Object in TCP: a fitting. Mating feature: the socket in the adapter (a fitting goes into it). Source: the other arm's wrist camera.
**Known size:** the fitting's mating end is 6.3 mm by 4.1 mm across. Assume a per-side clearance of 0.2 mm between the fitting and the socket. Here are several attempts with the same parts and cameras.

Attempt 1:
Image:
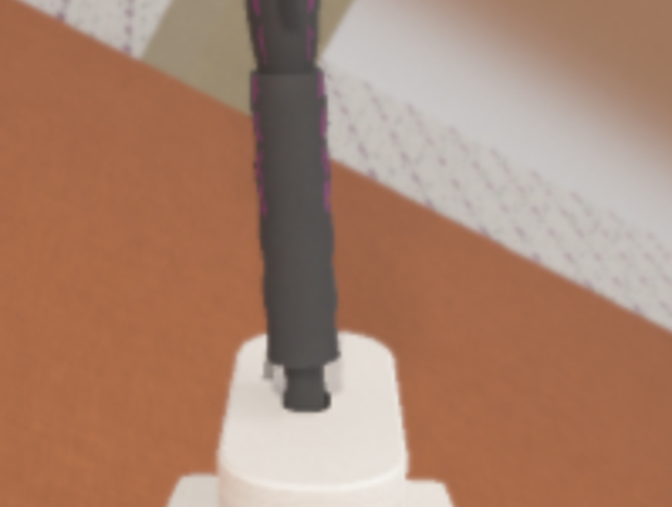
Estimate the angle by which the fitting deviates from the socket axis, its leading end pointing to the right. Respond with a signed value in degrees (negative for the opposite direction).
4
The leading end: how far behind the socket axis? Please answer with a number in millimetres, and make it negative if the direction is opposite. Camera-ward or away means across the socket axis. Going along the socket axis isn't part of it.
-1.4
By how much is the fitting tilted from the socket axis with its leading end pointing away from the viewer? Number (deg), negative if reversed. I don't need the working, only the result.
-1
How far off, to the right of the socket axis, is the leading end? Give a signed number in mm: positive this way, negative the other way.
-0.1
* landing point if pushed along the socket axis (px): (305, 404)

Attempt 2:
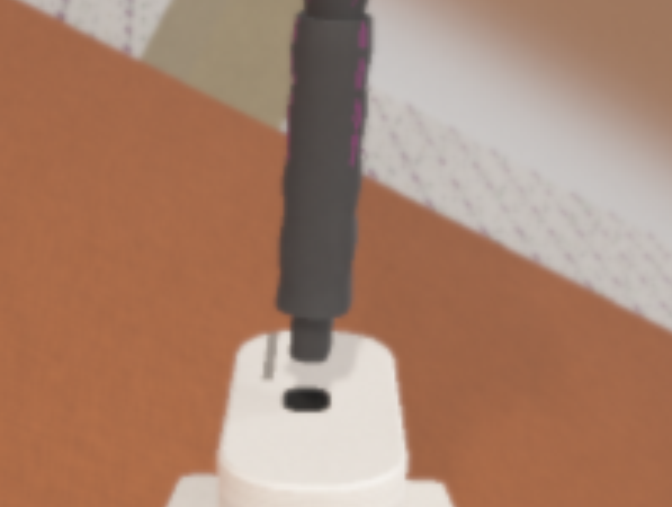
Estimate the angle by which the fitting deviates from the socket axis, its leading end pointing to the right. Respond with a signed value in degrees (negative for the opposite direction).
-3
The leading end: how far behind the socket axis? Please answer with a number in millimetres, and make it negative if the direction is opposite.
-1.4
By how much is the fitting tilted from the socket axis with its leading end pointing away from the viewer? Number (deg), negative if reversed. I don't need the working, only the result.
2
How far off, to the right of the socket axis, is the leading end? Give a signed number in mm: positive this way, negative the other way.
0.3
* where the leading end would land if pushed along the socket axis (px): (309, 404)

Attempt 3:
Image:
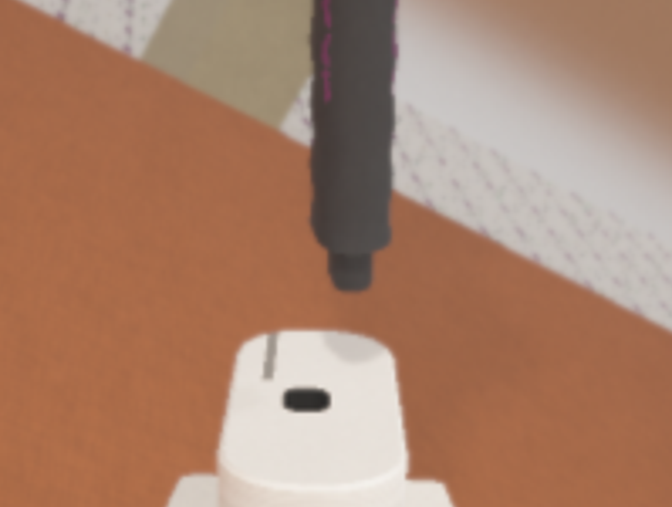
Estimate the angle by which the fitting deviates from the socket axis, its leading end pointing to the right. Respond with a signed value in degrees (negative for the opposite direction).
1
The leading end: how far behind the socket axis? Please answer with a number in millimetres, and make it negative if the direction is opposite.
0.2
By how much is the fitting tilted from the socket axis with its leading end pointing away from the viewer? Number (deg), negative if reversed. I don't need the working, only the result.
13
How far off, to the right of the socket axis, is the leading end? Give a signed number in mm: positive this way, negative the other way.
4.1
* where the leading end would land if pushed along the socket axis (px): (345, 400)

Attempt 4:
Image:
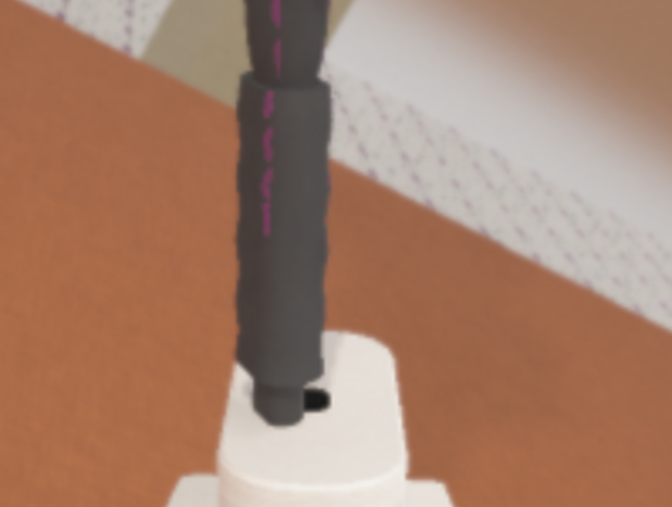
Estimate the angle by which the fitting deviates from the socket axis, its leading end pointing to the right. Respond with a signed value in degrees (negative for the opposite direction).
0
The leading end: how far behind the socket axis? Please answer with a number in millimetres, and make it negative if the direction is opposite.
-5.0
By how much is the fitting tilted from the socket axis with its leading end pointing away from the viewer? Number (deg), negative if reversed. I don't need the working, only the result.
5
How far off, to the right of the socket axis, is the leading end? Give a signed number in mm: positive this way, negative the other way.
-3.0
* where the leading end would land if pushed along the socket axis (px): (277, 417)

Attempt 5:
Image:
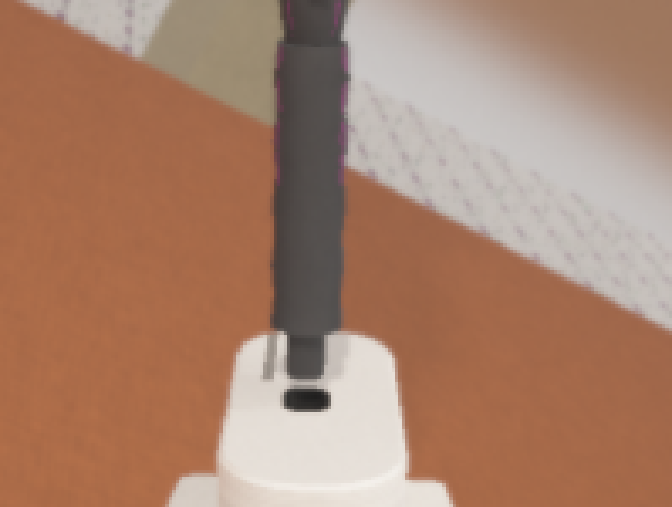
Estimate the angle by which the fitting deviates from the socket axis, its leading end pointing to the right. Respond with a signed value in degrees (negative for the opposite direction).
0
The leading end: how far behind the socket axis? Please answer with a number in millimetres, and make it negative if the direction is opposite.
1.5
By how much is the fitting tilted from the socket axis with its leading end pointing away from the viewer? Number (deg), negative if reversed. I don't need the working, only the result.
0
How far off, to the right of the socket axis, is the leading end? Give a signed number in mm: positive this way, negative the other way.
-0.2
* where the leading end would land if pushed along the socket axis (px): (304, 394)

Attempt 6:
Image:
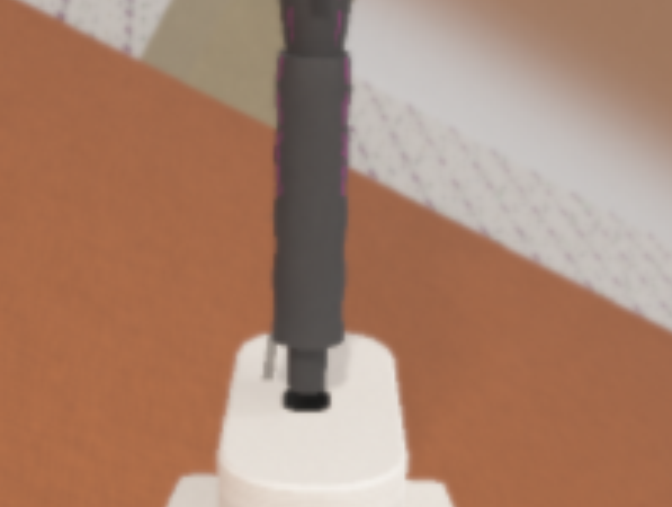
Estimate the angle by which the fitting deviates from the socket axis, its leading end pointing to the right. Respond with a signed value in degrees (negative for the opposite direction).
0
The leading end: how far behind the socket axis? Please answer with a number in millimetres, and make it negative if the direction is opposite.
0.0
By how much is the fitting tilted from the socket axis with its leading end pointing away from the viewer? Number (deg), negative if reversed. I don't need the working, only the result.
0
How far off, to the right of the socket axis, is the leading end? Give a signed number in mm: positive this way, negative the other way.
0.0
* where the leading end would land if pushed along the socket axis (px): (306, 399)

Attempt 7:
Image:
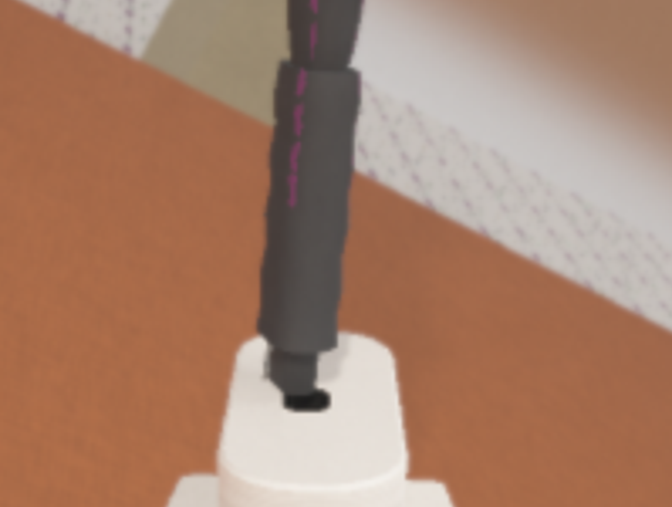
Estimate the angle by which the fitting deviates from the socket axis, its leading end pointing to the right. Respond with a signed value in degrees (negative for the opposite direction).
-4
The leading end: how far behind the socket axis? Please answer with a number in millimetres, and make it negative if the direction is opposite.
3.3
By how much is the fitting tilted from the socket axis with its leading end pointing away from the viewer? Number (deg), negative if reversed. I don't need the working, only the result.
0
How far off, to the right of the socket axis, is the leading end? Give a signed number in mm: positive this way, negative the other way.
-1.6
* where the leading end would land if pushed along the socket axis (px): (291, 387)

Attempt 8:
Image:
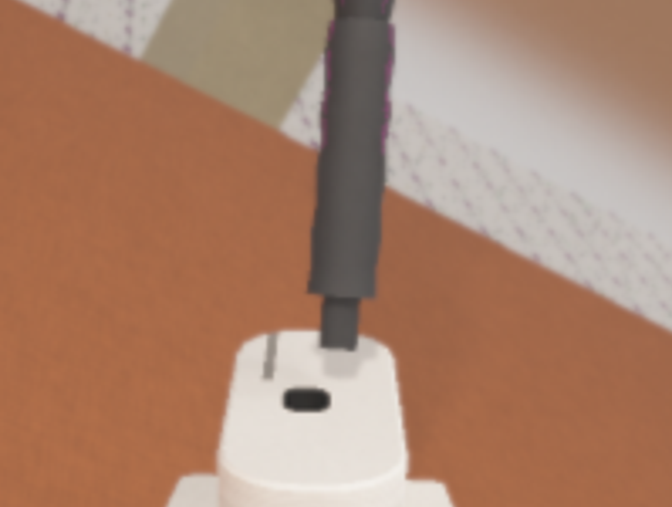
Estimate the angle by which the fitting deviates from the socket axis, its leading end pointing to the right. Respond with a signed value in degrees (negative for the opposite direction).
-3
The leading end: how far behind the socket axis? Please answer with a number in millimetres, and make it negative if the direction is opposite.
3.2
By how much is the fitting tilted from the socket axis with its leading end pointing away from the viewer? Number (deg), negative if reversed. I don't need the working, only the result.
-16
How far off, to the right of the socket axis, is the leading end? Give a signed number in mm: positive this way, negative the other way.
3.2
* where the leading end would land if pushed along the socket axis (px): (336, 389)
